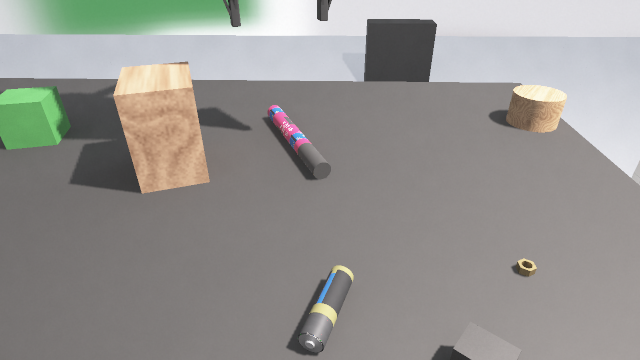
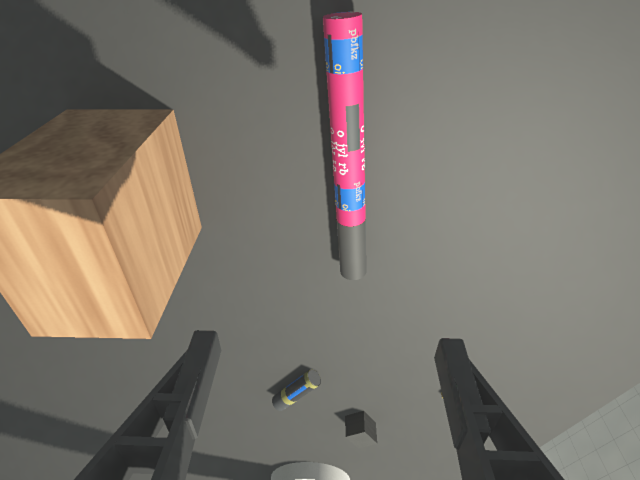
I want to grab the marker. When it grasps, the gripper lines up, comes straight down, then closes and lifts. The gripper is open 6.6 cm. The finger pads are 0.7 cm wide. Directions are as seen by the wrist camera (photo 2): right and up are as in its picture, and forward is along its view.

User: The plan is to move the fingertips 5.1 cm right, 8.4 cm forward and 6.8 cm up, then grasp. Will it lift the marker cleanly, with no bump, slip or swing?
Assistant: No

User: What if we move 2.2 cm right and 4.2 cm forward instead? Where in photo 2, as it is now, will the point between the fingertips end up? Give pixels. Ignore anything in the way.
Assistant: (379, 317)

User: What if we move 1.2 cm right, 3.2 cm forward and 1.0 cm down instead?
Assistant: (357, 349)

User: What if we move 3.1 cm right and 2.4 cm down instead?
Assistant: (429, 424)

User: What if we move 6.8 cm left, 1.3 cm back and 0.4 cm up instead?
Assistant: (78, 339)

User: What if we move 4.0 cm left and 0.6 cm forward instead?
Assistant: (200, 339)

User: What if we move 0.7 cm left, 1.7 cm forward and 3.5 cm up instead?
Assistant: (305, 230)
